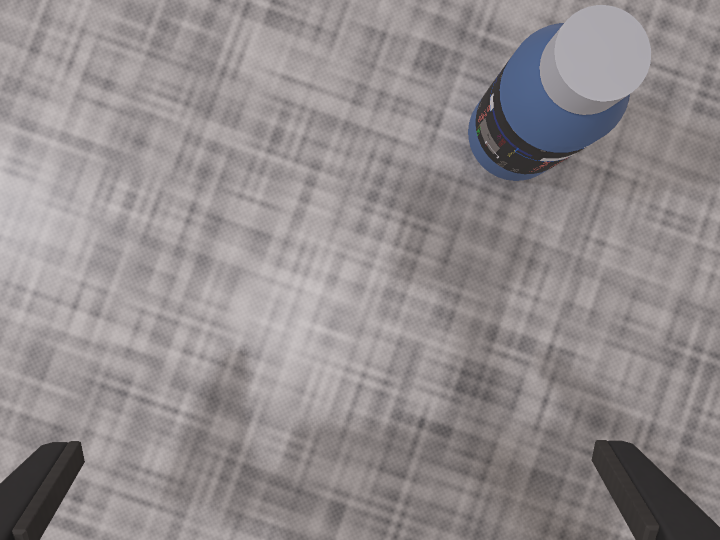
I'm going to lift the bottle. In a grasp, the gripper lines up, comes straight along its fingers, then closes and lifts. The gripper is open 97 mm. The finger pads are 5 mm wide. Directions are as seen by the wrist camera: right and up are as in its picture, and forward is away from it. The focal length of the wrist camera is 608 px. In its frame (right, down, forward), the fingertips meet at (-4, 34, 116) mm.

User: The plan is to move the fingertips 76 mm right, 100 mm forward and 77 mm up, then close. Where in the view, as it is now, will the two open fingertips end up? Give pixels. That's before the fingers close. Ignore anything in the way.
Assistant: (426, 148) and (696, 151)

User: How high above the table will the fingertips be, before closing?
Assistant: 44 mm

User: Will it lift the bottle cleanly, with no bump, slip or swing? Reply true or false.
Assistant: false
